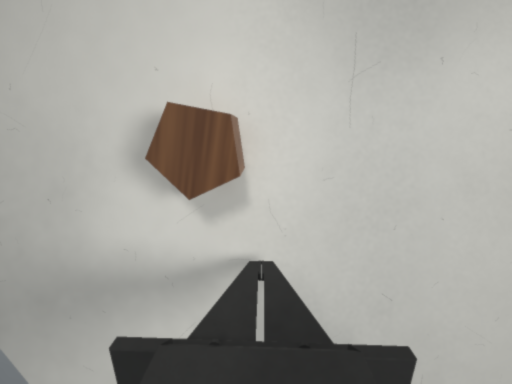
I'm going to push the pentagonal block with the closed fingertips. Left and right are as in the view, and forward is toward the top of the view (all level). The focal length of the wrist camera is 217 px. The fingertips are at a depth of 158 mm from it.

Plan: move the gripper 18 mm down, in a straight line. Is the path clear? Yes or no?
No

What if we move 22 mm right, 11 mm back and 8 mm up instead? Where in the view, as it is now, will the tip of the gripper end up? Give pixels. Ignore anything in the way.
(292, 285)

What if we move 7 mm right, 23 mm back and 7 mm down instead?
(269, 284)

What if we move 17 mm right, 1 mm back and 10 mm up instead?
(286, 275)
